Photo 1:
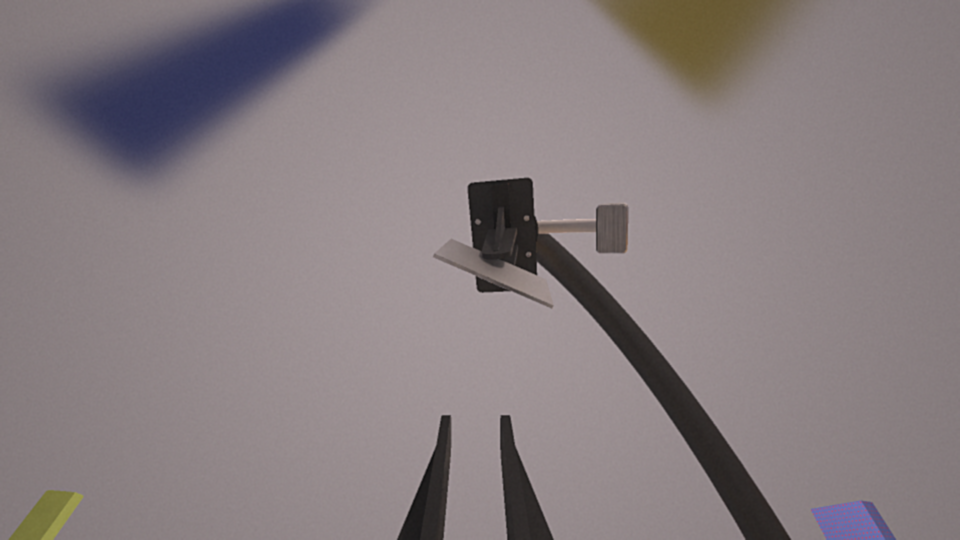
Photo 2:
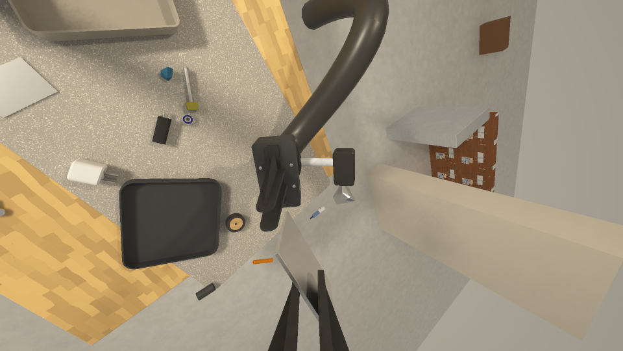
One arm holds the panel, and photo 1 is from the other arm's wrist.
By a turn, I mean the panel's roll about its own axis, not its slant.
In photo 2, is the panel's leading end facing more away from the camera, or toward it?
Away
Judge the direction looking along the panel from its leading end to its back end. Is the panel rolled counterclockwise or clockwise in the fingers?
Clockwise
